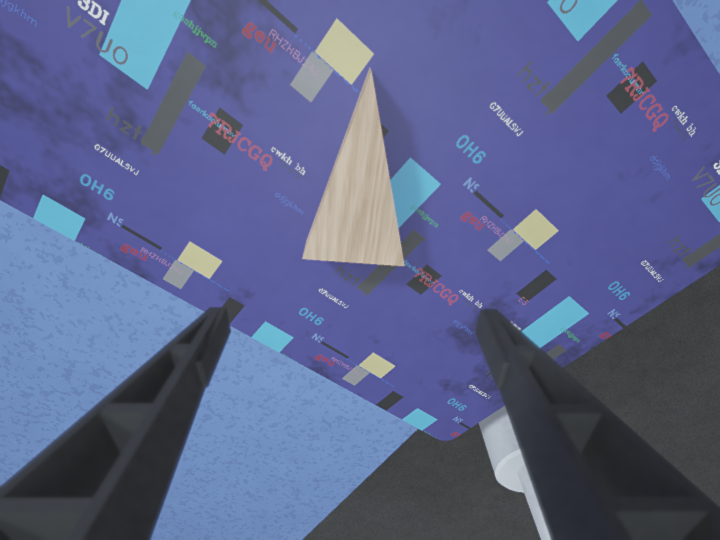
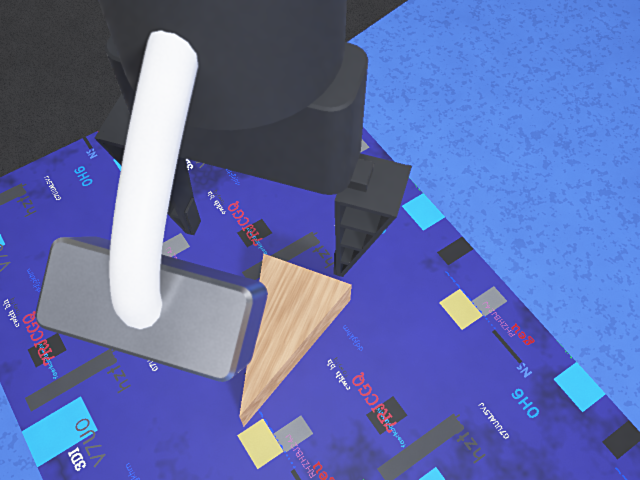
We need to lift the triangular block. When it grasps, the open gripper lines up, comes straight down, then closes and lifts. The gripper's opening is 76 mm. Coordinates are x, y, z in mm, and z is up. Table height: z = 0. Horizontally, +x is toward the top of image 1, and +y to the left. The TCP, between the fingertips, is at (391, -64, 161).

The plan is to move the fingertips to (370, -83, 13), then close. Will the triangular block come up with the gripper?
No

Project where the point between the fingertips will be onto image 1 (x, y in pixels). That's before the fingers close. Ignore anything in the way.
(383, 202)

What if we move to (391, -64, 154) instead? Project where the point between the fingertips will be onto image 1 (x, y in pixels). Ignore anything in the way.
(353, 307)

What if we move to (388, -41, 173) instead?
(271, 356)

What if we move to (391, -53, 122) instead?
(326, 256)

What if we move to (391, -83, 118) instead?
(399, 251)

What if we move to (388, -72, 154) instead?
(378, 314)

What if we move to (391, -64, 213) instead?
(352, 494)

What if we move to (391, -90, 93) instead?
(410, 225)
